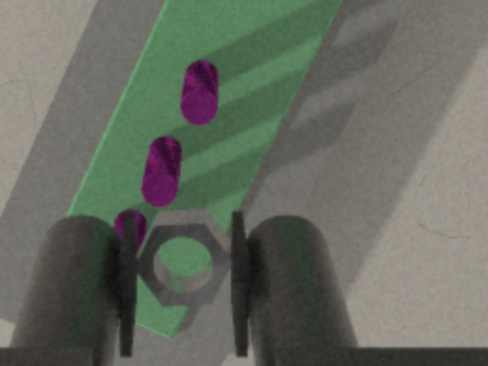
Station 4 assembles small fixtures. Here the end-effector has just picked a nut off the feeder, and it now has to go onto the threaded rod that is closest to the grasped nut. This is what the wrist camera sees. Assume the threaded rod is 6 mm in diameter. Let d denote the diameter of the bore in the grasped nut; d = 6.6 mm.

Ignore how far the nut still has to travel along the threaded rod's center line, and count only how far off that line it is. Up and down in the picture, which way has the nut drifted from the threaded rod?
Down

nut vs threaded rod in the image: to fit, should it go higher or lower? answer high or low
high
